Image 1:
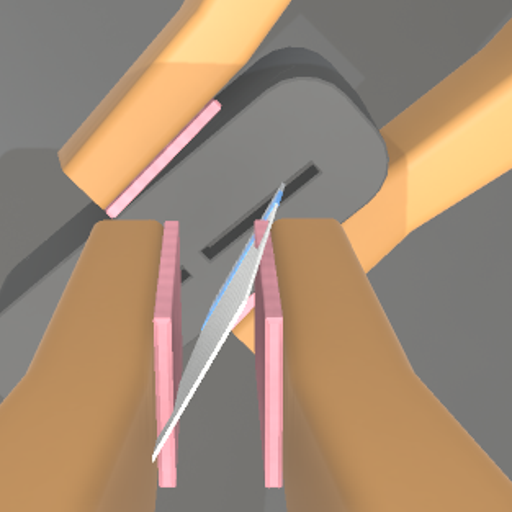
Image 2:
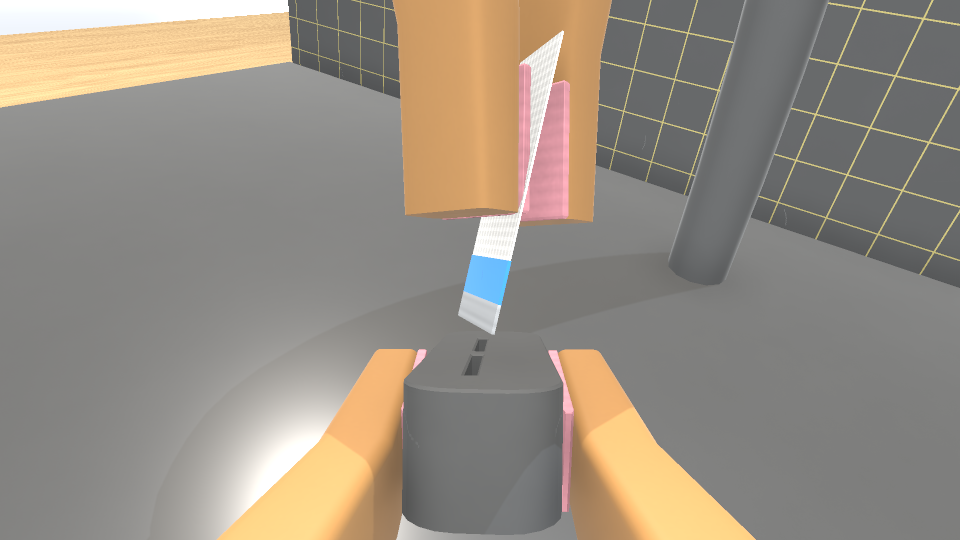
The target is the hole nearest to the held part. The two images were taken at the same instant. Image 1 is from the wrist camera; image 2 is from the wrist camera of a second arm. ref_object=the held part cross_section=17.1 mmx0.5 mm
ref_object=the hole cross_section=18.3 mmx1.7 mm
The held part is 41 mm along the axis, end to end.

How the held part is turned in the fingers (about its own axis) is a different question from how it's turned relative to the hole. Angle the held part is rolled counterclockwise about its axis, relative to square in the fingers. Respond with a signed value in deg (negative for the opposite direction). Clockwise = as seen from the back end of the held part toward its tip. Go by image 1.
-30
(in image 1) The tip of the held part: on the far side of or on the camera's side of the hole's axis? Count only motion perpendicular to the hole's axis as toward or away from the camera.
far side
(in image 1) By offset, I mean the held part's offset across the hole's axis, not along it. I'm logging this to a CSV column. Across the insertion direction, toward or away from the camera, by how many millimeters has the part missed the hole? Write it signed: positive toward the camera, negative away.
-1.4
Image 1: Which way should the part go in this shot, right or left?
It should go right.
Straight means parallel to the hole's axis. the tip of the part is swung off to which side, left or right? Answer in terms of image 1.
right
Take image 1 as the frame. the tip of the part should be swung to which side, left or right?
left
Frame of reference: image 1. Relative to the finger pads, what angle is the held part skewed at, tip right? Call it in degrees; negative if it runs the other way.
8
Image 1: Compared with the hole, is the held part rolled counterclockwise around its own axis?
yes
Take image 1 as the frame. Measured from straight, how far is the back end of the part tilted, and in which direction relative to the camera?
10°, toward the camera
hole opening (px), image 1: (259, 213)
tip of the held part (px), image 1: (249, 243)
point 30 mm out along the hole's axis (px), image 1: (275, 340)
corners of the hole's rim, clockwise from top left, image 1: (201, 252), (311, 163), (319, 172), (209, 261)
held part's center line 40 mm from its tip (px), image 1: (194, 385)
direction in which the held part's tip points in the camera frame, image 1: [0.18, -0.10, 0.98]
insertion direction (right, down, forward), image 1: [0.03, -0.25, 0.97]
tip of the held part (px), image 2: (474, 324)
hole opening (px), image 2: (474, 363)
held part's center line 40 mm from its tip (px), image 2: (536, 58)
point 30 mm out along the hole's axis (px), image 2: (476, 153)
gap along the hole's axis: 5.4 mm
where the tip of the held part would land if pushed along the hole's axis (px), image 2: (473, 360)
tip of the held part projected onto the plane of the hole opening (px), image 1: (247, 224)
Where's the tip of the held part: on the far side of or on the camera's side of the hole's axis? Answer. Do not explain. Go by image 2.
far side
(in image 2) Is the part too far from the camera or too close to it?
Too far from the camera, by 2.2 mm.
